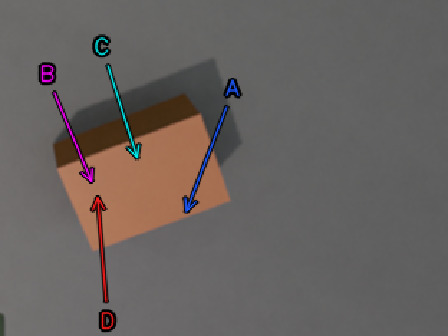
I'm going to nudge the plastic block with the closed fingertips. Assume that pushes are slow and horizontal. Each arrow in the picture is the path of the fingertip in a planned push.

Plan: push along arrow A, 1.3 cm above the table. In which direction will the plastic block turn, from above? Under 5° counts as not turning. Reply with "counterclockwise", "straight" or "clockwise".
clockwise

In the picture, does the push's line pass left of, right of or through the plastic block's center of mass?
Right of it

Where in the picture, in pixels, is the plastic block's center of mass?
[139, 171]

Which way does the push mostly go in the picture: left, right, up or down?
down

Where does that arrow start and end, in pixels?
From [226, 107] to [186, 210]
